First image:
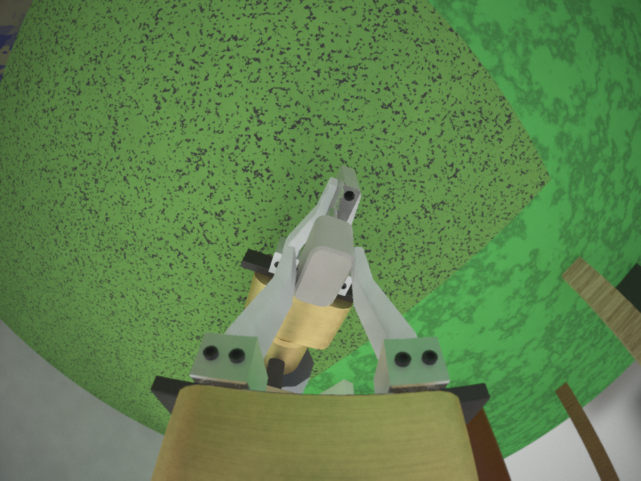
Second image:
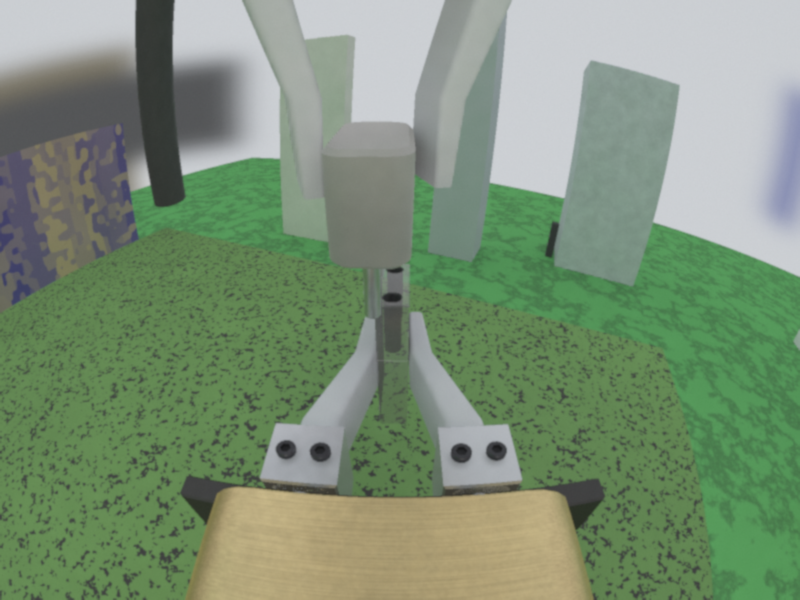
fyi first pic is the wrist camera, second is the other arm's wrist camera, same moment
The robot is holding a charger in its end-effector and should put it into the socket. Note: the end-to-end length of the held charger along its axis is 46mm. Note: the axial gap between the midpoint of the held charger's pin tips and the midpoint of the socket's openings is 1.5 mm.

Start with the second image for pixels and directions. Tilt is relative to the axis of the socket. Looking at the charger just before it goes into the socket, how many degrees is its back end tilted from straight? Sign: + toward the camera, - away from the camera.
+7°
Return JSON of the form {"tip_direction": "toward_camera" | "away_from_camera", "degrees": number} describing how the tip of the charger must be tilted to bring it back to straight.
{"tip_direction": "toward_camera", "degrees": 7}
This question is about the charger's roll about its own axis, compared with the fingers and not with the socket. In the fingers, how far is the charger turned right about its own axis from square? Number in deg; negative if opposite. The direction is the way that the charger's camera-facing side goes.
-21
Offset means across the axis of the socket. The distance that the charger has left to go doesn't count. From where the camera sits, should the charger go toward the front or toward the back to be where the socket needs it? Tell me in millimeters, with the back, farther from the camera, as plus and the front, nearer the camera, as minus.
+10.0 mm
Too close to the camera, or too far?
Too close.
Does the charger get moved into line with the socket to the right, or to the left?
right
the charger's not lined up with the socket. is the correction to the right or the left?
to the right
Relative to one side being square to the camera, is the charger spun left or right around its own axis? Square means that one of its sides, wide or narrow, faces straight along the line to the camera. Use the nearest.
left
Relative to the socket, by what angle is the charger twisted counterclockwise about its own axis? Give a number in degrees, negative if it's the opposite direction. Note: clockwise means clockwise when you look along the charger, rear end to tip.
1
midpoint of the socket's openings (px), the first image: (342,211)
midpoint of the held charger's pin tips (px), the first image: (326,224)
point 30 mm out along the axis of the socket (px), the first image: (344,234)
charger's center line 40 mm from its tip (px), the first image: (322,271)
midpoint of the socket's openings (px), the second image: (393,282)
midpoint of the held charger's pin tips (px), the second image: (375,294)
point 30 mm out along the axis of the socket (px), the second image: (393,189)
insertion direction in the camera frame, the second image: [0.00, 0.86, 0.50]
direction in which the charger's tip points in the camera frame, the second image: [-0.02, 0.79, 0.61]
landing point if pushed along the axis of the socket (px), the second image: (375,298)
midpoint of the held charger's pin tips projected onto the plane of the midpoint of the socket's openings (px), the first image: (326,223)
